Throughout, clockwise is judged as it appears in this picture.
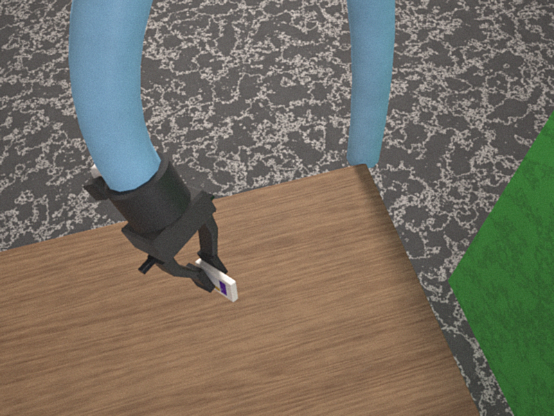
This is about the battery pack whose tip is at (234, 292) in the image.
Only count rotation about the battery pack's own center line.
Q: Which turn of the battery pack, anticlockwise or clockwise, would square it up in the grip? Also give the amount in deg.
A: Anticlockwise, 15°
